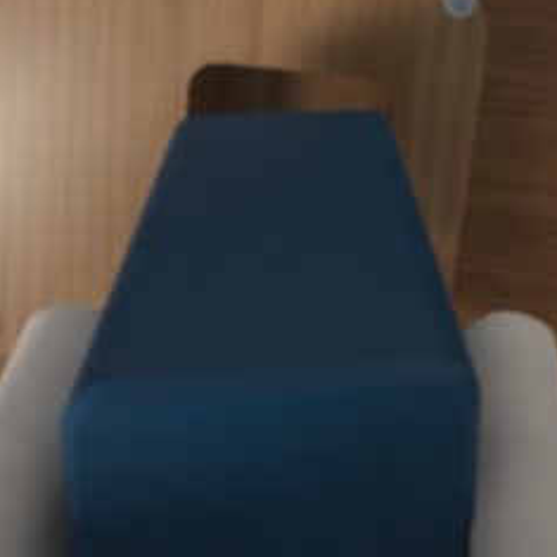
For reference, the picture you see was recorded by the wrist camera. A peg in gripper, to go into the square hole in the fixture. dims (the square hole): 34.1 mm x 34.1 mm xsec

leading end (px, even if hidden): (285, 208)
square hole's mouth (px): (284, 167)
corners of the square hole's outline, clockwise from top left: (189, 58), (397, 82), (374, 271), (177, 249)
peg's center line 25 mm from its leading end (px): (283, 313)
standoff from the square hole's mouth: 14.4 mm
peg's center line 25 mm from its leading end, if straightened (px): (253, 307)
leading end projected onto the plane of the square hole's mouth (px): (297, 168)
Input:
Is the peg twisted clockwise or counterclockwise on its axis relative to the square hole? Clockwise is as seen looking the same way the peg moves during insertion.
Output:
counterclockwise
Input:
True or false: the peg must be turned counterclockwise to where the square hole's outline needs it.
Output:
False
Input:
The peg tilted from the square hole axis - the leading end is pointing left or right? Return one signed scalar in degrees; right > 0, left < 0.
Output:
-8
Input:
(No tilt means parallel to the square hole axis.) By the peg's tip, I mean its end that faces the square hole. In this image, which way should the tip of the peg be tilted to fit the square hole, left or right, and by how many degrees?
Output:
Right, 8 degrees
